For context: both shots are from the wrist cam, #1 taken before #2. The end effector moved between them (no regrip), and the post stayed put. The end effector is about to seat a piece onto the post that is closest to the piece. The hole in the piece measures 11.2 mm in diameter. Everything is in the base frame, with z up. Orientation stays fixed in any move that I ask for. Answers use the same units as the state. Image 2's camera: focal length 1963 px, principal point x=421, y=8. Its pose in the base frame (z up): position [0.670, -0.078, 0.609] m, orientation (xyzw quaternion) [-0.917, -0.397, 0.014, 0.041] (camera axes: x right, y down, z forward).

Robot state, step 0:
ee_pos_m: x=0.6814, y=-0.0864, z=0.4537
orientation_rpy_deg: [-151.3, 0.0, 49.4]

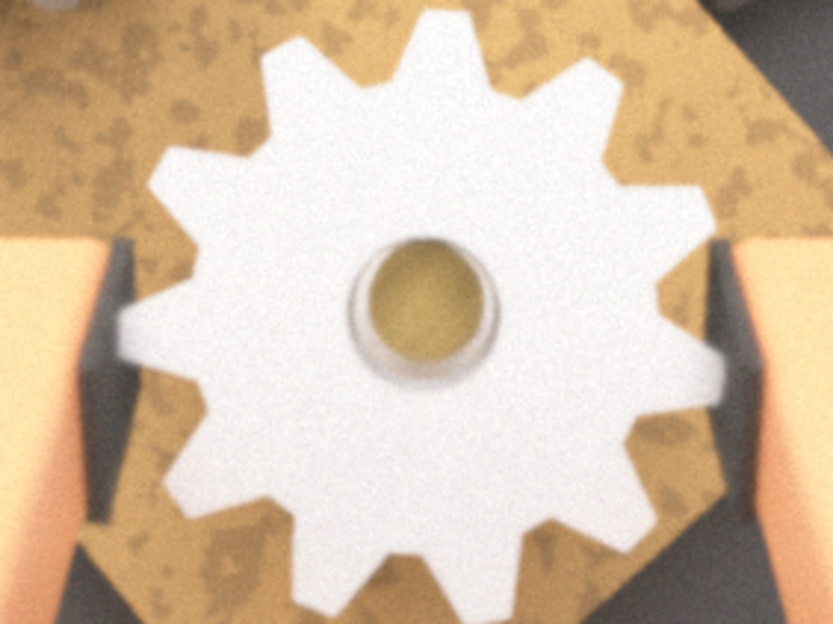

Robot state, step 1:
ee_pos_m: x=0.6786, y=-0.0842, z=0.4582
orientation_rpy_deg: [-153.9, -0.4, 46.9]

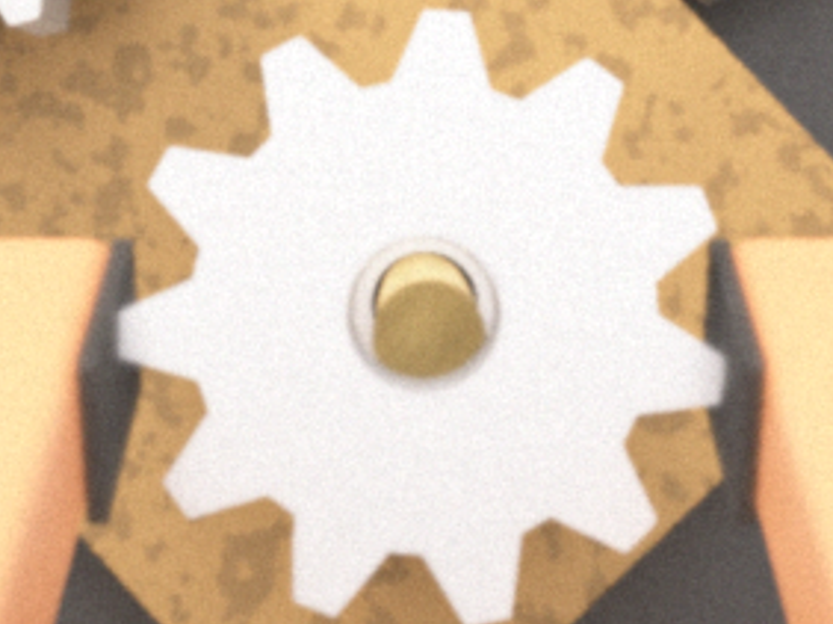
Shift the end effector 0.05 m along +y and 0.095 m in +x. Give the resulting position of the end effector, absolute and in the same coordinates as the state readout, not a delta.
x=0.7736, y=-0.0342, z=0.4582
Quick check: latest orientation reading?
[-153.9, -0.4, 46.9]
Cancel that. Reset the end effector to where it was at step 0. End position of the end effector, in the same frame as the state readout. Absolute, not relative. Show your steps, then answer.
Now at x=0.6786, y=-0.0842, z=0.4582
Move by x=0.0028, y=-0.0022, z=-0.0045
x: 0.6786 + 0.0028 = 0.6814
y: -0.0842 - 0.0022 = -0.0864
z: 0.4582 - 0.0045 = 0.4537
So: x=0.6814, y=-0.0864, z=0.4537
